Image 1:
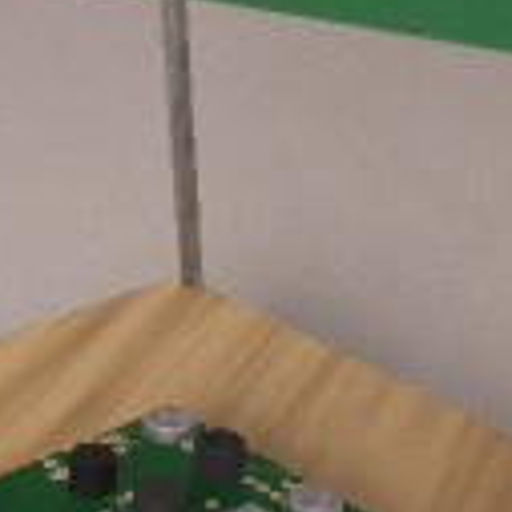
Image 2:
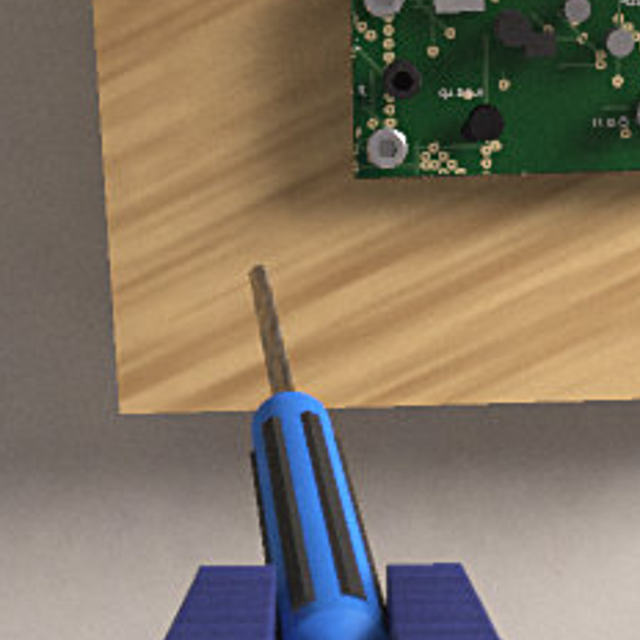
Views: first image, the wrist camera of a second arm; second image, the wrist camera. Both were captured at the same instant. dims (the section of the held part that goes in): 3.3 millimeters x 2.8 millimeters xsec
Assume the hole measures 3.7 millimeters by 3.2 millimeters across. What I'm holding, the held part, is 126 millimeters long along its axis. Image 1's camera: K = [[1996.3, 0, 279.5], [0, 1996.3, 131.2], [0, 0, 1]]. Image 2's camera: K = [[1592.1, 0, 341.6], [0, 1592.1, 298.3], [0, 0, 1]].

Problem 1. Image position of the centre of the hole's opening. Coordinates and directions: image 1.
(220, 439)
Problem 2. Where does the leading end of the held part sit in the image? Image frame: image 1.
(192, 284)
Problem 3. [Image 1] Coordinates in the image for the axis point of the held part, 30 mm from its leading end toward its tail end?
(178, 84)
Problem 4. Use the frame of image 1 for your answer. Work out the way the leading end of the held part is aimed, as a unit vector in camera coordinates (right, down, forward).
[0.04, 0.93, 0.37]
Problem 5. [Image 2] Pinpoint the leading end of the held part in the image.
(258, 273)
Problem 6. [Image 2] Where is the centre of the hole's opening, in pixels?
(402, 81)
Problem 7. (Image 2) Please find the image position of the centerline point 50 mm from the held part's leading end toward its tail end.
(280, 379)
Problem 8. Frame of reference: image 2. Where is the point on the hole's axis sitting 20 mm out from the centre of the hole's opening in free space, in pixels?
(408, 97)
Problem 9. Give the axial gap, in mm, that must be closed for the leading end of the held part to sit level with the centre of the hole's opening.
1.9 mm
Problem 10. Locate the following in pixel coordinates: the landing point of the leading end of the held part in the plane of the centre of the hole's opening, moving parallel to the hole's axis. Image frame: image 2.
(258, 270)
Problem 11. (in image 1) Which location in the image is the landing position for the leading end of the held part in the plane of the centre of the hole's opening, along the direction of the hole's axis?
(191, 297)
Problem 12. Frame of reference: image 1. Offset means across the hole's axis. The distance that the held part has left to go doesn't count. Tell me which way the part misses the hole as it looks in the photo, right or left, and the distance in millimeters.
Left, 5.1 millimeters
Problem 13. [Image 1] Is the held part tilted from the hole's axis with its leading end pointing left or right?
Right
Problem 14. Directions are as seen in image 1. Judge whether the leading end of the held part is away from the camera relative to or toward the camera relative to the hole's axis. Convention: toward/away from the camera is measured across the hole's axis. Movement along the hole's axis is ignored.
Away
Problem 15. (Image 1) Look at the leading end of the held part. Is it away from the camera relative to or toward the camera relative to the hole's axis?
Away
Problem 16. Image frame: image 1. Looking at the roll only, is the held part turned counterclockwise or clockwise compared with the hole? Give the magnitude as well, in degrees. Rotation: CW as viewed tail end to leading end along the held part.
Unclear from this view: somewhere between 18 degrees clockwise and 15 degrees counterclockwise. I'd look again from closer, or from another side.
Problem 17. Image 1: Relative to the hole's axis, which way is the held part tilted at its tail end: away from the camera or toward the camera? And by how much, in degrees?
Toward, 2 degrees
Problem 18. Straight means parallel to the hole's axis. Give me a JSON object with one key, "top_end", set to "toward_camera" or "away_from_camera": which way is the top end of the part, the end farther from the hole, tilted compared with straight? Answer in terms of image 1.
{"top_end": "toward_camera"}
